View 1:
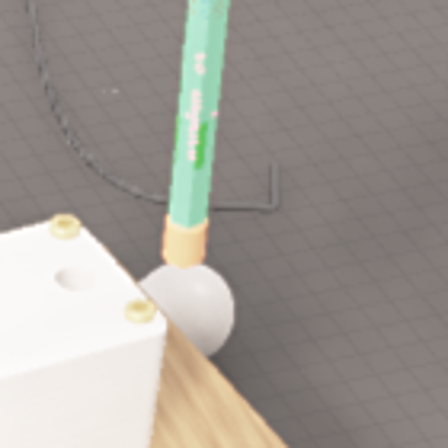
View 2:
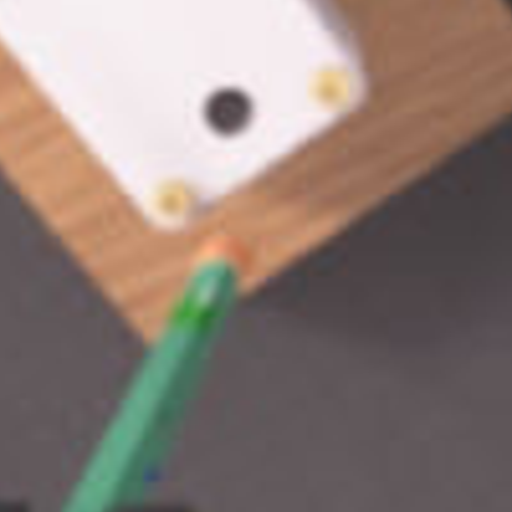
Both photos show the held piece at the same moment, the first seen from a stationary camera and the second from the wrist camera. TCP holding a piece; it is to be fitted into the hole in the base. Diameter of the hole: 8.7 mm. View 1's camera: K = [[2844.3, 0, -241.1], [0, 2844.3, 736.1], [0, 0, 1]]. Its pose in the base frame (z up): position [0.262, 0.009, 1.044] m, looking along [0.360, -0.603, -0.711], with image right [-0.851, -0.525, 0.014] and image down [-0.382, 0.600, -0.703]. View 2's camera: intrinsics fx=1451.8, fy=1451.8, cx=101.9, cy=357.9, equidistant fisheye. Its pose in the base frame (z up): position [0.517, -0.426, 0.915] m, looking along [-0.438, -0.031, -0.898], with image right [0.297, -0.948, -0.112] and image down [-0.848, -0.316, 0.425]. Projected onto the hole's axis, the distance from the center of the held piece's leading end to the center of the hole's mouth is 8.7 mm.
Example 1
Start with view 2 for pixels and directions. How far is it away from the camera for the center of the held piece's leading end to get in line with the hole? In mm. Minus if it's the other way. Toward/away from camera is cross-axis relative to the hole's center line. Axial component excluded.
-21
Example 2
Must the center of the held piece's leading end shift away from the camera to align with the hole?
No
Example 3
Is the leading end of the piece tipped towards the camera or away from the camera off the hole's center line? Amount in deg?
Away, 1 degree
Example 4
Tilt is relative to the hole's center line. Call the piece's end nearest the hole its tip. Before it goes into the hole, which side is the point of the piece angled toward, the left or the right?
It's angled toward the right.
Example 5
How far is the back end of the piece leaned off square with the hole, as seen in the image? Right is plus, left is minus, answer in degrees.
-7°
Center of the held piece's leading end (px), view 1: (183, 258)
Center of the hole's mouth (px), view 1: (75, 278)
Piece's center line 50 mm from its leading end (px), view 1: (202, 62)
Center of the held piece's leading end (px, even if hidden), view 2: (228, 257)
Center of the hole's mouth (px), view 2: (229, 112)
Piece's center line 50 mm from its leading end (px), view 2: (166, 385)
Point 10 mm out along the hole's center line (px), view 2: (227, 129)
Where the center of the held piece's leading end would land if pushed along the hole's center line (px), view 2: (230, 238)
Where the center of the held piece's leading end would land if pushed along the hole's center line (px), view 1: (178, 292)
